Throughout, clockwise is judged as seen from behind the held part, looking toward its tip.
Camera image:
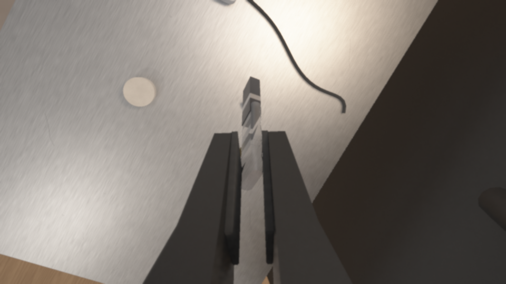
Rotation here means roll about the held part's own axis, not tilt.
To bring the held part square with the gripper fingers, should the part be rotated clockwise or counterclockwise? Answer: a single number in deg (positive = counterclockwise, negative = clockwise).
26
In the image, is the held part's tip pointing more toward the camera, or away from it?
away
